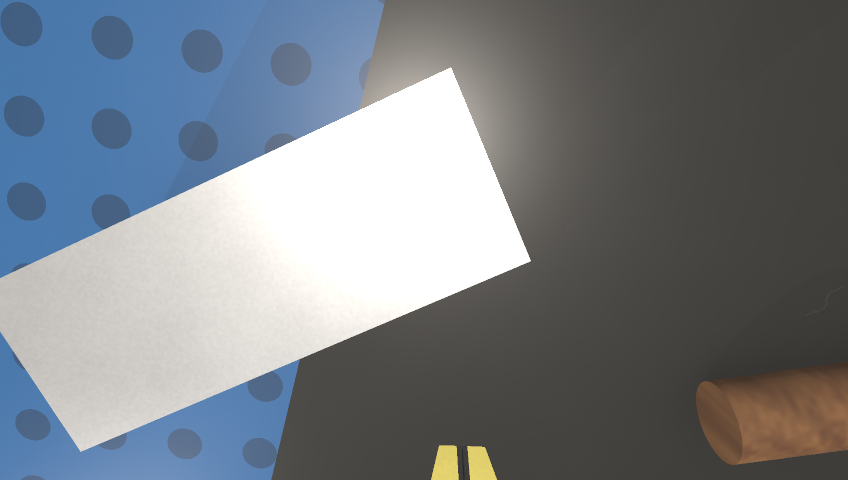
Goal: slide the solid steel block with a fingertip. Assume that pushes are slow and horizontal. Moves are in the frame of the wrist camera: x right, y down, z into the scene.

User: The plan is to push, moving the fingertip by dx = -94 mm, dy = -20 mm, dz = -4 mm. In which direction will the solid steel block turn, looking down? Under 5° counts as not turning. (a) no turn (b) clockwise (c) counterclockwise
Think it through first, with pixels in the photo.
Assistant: The push goes from (460, 464) to (0, 373).
In the photo, it goes mostly left.
The center of mass is at (292, 242). Projected to the push's height, it's at (264, 264).
The push's line passes below the center of mass.
Pushing left, below the center of mass, turns it clockwise.
Answer: b

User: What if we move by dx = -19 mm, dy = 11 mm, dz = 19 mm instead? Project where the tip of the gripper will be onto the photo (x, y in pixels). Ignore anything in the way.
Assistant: (379, 473)

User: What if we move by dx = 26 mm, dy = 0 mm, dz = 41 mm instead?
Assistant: (536, 400)

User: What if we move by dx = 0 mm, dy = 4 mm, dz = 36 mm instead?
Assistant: (450, 419)

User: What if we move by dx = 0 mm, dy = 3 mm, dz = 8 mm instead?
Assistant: (455, 459)

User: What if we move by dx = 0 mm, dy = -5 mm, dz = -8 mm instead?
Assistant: (464, 458)
